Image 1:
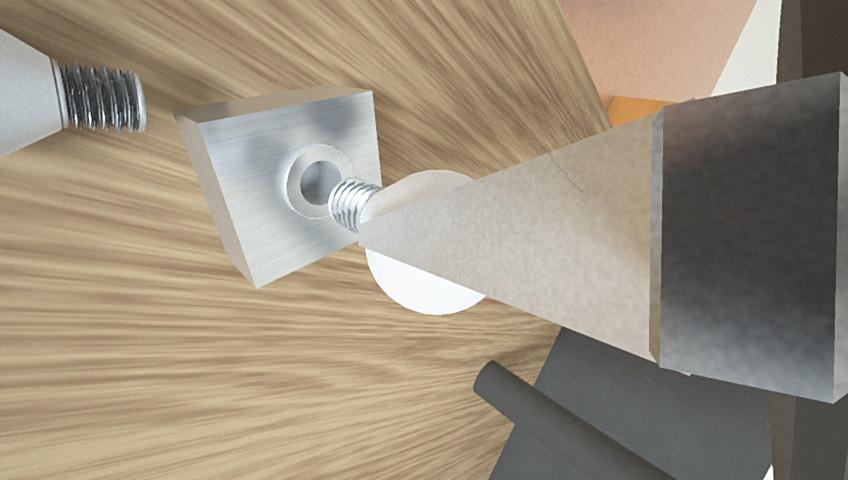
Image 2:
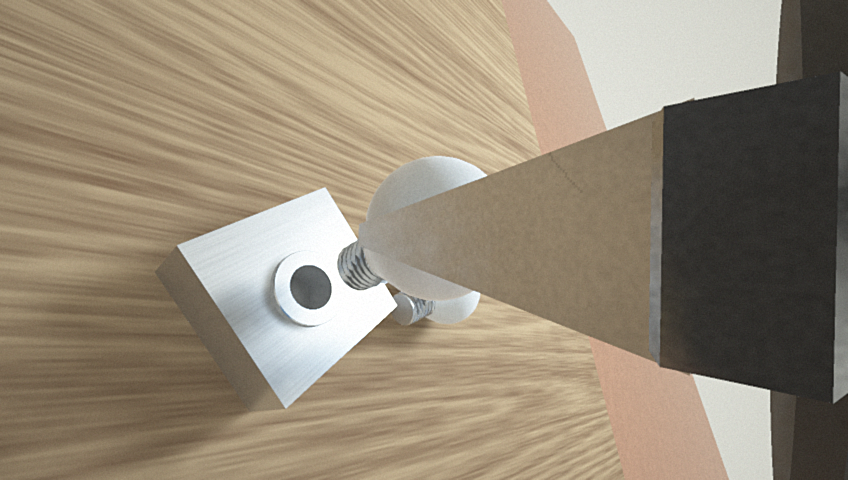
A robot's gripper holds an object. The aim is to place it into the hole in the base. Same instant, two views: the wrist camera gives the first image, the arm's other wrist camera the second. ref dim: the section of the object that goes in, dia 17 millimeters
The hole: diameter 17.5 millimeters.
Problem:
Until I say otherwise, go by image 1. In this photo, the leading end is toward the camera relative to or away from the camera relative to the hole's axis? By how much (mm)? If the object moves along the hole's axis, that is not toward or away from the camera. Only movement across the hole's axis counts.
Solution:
3.6 mm toward
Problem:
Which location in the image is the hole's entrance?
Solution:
(321, 183)
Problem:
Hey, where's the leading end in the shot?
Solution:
(348, 201)
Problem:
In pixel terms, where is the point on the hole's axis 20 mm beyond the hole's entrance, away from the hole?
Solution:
(351, 198)
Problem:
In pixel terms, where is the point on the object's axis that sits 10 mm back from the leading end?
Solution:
(367, 210)
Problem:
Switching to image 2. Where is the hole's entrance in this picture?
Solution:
(311, 286)
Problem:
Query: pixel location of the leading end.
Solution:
(357, 267)
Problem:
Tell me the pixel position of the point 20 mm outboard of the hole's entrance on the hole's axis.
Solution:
(341, 272)
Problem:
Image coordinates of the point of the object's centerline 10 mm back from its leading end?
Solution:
(374, 259)
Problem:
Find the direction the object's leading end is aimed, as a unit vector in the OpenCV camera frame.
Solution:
[-0.67, 0.32, 0.67]
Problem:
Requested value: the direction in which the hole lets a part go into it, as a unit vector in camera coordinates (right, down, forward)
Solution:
[-0.70, 0.33, 0.63]
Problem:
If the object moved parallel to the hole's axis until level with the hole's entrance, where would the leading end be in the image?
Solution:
(321, 285)
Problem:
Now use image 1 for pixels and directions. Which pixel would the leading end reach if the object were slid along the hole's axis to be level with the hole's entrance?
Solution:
(312, 182)
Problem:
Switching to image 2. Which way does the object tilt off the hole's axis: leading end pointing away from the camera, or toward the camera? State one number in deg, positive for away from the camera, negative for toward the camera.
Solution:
3
